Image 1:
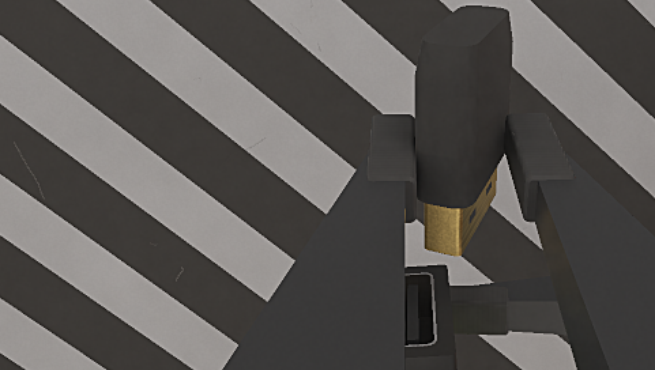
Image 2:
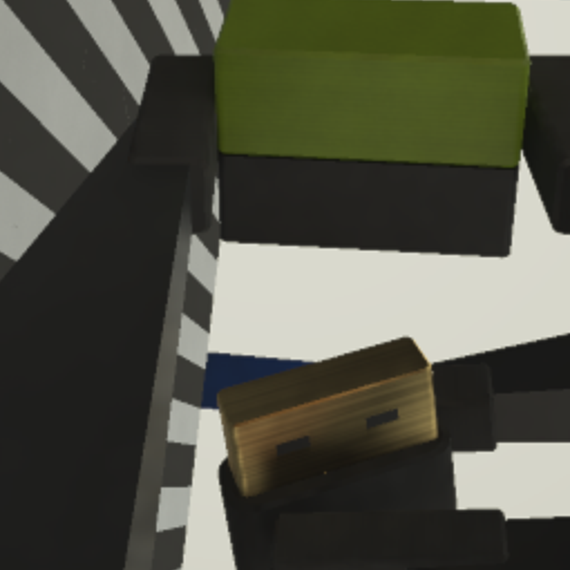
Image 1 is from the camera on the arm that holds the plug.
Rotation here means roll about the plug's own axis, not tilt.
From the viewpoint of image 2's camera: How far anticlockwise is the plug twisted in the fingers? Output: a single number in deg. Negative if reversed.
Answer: +22
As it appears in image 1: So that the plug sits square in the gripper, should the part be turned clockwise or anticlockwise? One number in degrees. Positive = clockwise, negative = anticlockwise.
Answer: -22
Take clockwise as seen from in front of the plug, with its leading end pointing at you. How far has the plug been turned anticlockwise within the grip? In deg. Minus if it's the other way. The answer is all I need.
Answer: +22
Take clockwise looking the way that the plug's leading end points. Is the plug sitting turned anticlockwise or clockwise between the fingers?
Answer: Clockwise
